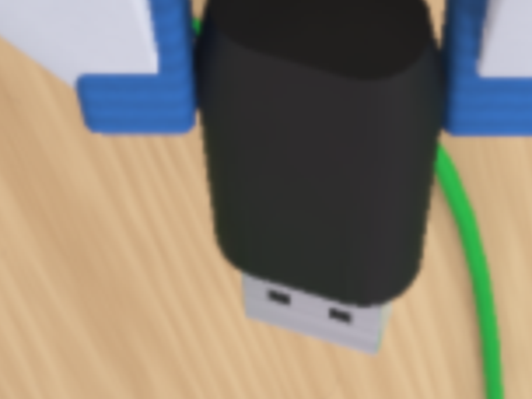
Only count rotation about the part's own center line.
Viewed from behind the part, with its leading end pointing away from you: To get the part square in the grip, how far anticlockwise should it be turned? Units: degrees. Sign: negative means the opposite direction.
18
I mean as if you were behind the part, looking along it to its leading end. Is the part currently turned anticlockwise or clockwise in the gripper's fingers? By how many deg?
clockwise, 18 deg
